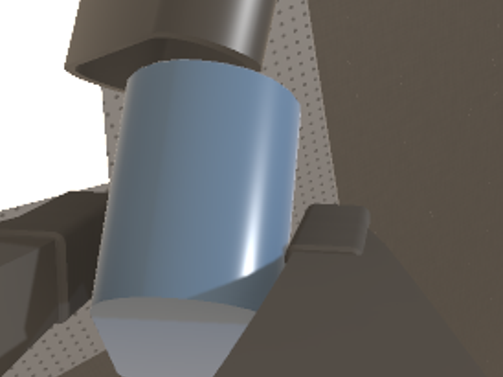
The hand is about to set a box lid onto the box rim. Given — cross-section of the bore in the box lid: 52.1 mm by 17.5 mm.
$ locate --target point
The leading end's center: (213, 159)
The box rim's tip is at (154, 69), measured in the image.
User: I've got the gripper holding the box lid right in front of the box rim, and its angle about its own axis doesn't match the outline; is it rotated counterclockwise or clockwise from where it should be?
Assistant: It's rotated 27.4° counterclockwise from where it should be.
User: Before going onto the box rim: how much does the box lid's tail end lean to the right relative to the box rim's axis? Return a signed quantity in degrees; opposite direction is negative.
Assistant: +4.3
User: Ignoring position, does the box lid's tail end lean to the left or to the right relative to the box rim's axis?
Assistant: Right
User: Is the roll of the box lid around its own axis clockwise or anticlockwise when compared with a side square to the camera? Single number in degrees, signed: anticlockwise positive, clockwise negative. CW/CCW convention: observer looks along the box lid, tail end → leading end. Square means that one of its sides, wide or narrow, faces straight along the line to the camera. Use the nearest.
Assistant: +1.9
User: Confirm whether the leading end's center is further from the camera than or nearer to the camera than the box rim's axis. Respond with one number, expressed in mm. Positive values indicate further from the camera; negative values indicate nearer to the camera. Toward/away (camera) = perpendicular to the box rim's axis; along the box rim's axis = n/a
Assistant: -6.4
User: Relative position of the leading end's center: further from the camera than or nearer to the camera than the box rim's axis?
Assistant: Nearer
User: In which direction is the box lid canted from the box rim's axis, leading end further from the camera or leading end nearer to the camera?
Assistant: Further
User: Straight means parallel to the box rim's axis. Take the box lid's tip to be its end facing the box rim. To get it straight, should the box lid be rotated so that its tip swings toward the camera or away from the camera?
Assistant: Toward the camera
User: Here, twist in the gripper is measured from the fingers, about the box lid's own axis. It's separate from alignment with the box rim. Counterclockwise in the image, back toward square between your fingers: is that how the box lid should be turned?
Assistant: Yes
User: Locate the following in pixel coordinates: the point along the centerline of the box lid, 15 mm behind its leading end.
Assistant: (201, 256)
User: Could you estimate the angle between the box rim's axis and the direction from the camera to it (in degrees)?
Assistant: 77.3 degrees
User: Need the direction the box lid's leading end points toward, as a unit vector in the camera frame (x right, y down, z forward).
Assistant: [0.04, -0.94, 0.33]
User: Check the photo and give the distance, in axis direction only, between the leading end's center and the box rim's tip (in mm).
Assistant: 12.1 mm
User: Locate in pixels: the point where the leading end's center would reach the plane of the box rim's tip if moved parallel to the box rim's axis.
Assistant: (230, 80)
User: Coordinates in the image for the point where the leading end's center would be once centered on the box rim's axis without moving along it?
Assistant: (136, 147)
